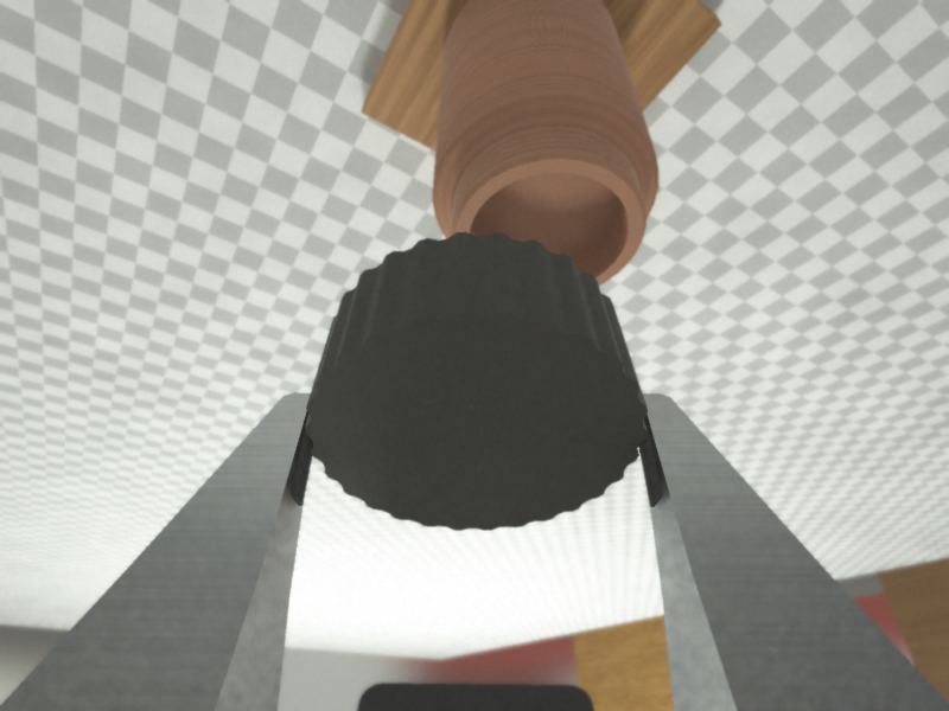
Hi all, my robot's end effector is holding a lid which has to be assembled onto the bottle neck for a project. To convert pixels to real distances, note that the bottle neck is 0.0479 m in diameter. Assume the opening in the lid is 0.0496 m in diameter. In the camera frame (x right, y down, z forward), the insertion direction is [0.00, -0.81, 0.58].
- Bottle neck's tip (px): [547, 240]
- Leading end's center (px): [475, 359]
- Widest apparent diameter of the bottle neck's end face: 189 px
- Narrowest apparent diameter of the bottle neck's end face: 140 px
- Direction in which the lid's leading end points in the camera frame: [-0.01, -0.67, 0.74]
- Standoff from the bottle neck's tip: 42.3 mm
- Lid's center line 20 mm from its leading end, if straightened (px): [475, 456]
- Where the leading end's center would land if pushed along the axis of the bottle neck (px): [476, 212]
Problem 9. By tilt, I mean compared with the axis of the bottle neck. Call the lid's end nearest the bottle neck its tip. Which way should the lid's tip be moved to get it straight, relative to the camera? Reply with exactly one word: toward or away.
toward
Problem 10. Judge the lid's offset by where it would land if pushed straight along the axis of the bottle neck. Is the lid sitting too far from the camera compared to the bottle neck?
No
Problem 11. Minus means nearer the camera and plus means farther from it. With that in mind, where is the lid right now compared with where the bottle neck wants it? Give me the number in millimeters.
-10.3 mm
